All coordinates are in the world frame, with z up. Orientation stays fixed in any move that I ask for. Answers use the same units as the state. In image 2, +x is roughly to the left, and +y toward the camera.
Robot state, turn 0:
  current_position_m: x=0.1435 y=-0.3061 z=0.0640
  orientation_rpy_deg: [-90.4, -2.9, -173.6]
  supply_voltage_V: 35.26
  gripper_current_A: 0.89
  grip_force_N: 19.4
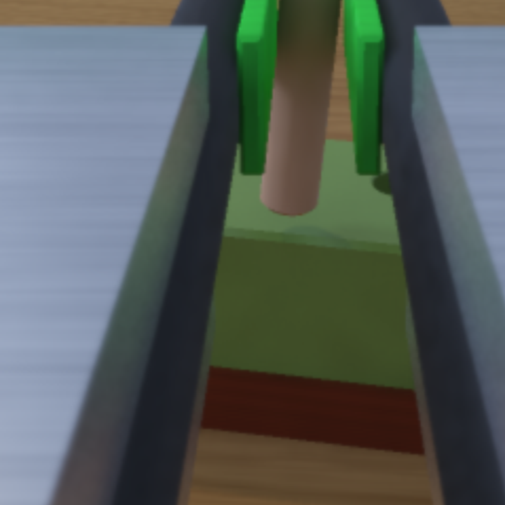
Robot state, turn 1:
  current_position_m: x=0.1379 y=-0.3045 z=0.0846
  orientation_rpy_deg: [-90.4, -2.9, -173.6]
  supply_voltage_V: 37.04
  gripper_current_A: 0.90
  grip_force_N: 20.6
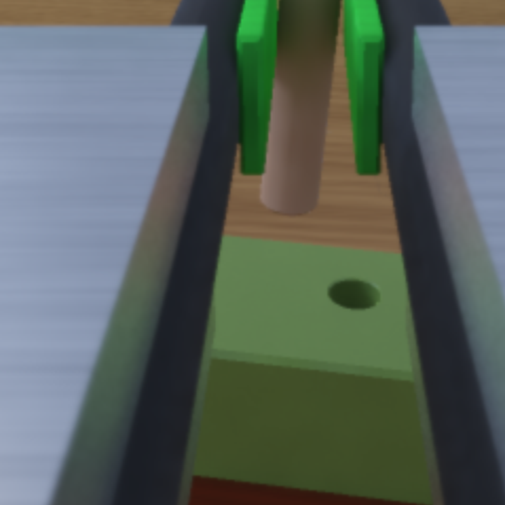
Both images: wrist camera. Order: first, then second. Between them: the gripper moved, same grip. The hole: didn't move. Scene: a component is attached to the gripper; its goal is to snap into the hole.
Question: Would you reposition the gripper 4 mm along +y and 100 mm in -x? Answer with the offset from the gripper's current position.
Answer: x=-0.1000 y=0.0040 z=0.0000

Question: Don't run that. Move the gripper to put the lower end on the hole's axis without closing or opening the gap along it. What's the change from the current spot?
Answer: x=-0.0092 y=-0.0187 z=0.0000

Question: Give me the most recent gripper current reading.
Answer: 0.90 A

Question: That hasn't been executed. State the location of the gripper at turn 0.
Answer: x=0.1435 y=-0.3061 z=0.0640
